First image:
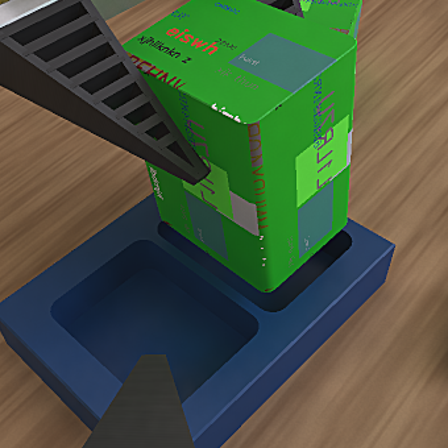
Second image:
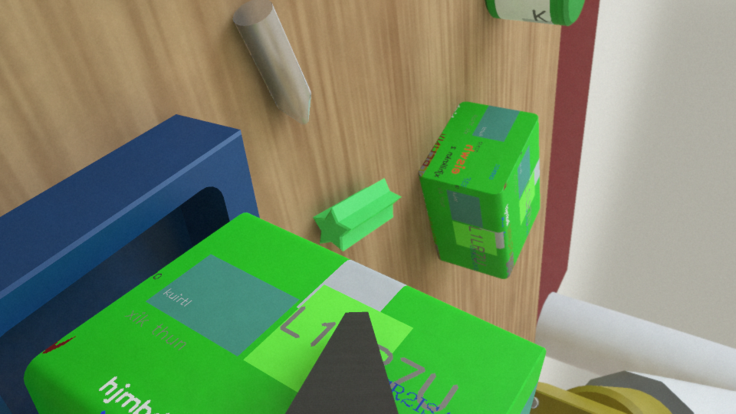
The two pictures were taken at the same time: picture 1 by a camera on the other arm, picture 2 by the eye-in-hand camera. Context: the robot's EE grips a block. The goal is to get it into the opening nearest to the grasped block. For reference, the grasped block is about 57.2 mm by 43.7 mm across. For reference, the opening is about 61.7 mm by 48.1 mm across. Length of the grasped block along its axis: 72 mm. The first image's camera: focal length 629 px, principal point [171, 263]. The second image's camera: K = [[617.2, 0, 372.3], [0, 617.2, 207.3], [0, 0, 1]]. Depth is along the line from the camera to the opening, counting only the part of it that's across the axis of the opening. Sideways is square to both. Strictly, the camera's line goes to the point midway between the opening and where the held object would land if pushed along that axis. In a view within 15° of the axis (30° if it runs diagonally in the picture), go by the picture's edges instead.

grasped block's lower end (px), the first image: [250, 218]
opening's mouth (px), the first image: [252, 234]
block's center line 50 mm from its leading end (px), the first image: [237, 110]
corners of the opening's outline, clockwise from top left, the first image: [150, 229], [234, 166], [358, 239], [274, 318]
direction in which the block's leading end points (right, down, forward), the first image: [0.18, 0.62, 0.77]
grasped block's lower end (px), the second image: [170, 348]
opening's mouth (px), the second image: [149, 333]
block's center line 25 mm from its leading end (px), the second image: [255, 402]
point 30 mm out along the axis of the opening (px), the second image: [251, 382]
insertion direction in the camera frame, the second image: [-0.86, -0.24, 0.45]
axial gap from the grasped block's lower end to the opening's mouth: 7.7 mm
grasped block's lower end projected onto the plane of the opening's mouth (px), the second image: [146, 336]
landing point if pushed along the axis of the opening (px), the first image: [250, 232]
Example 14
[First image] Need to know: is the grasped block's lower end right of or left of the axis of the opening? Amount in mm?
left, 0.8 mm
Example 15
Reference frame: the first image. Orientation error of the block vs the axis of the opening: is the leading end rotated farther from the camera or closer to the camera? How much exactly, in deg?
farther, 2°
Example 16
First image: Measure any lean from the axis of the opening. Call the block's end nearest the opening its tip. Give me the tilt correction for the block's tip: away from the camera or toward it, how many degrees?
Toward the camera, 2°
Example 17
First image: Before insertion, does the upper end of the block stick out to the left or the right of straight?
left
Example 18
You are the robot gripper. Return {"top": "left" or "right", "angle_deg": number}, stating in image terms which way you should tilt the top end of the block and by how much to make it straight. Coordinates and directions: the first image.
{"top": "right", "angle_deg": 5}
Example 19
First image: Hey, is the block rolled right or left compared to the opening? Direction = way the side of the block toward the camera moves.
left
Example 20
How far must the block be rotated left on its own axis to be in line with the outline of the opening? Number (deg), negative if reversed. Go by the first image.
-2
